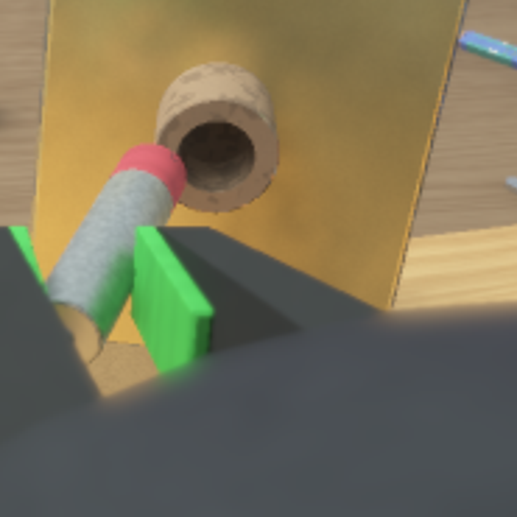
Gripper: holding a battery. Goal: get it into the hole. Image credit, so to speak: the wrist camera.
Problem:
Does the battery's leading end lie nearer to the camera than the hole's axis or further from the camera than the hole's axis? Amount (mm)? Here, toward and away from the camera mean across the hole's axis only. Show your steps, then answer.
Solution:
Leading end at (152, 173), hole at (215, 157)
Gap along the axis ≈ 9.5 mm
Pushed straight in, it lands at (155, 151)
Its miss has a component of 4.2 px nearer to the camera
Scale that way ≈ 5.97 px/mm
Offset = 4.2 / 5.97 = 0.7 mm
Answer: nearer, 0.7 mm

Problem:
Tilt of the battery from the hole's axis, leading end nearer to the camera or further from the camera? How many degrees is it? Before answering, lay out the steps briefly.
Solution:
Leading end at (152, 173)
30 mm back along its center line: (94, 276)
If it were straight, that would be at (142, 258)
The difference has a component of 23.1 px further from the camera
At about 6.87 px/mm, that's 23.1 / 6.87 = 3.4 mm
Its tail end leans asin(3.4 / 30) = 7° that way, so its leading end points nearer to the camera
Answer: nearer, 7°

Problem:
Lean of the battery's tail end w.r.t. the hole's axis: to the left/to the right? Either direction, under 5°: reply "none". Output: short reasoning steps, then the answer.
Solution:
Leading end at (152, 173)
30 mm back along its center line: (94, 276)
If it were straight, that would be at (142, 258)
The difference has a component of 48.1 px to the left
At about 7.74 px/mm, that's 48.1 / 7.74 = 6.2 mm
Its tail end leans asin(6.2 / 30) = 12° that way, so its leading end points to the right
Answer: left

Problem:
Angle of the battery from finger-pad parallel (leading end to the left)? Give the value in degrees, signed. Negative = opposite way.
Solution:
-24
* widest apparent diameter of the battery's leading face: 67 px
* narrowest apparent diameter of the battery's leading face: 57 px
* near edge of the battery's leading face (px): (152, 143)
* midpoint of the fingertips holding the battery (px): (78, 270)
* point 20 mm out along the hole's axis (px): (216, 207)
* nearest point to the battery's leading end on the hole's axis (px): (215, 179)
